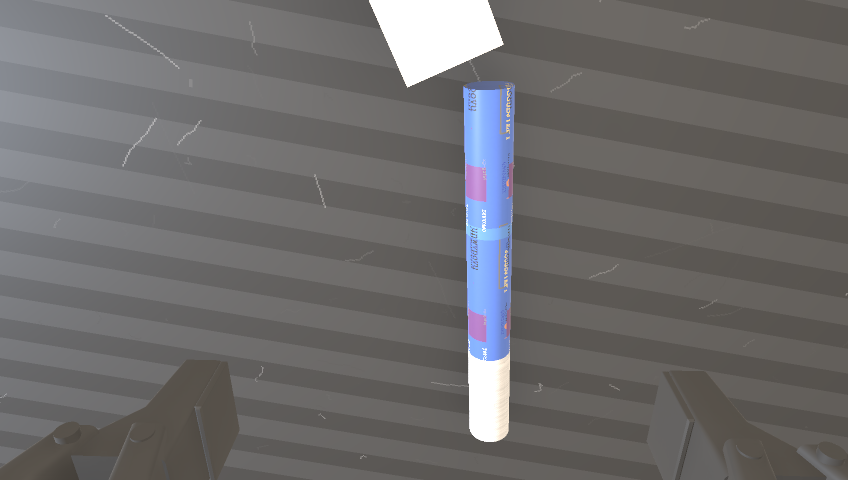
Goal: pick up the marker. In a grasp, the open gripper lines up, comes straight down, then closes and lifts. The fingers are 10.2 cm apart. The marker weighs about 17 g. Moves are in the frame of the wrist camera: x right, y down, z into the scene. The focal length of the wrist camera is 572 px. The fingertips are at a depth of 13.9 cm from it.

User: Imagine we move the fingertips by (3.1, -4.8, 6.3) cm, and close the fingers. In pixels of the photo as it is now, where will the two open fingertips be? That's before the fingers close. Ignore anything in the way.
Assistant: (380, 212) and (671, 216)

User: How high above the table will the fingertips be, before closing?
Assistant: 0.4 cm

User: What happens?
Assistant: It's held firmly, and lifts cleanly.
